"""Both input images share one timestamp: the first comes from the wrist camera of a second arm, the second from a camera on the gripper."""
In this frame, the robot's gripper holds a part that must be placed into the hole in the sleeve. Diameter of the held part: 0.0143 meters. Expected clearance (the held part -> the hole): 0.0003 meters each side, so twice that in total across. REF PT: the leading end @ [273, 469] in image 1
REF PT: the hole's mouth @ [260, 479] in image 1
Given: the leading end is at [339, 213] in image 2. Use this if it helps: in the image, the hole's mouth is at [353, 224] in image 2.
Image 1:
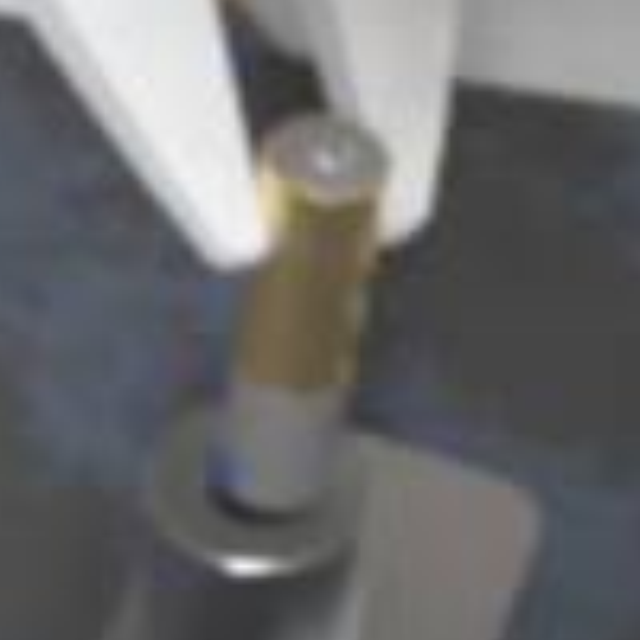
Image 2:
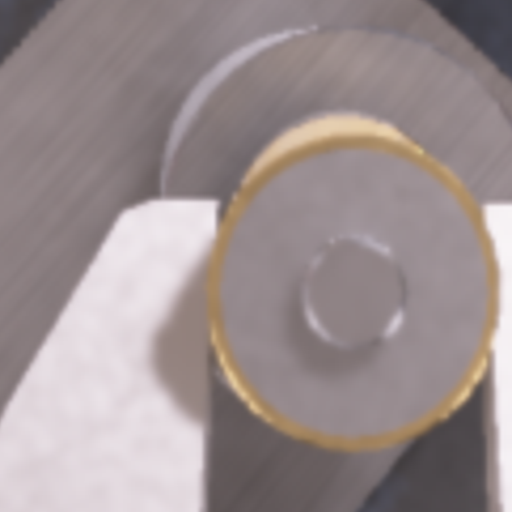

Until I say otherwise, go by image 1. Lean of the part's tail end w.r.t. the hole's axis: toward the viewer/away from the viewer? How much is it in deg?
1.4 deg away

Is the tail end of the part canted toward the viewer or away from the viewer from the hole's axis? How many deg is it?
1.4 deg away

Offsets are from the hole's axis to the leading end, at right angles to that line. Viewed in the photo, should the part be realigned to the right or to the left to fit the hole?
Left

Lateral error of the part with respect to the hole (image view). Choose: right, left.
Right

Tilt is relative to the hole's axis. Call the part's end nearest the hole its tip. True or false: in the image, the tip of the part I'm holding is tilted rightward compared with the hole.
False
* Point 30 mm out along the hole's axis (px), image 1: [272, 306]
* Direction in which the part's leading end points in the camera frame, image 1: [-0.11, 0.74, 0.66]
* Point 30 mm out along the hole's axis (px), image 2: [400, 267]
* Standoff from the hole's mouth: 3 mm
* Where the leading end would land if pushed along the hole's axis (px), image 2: [335, 210]
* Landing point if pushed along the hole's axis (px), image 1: [272, 483]

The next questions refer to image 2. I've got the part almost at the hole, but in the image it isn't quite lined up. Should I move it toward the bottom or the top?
bottom

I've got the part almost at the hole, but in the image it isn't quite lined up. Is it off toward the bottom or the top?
top

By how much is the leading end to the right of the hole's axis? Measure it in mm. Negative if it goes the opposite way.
-1

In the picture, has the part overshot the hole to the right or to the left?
It has overshot to the left.
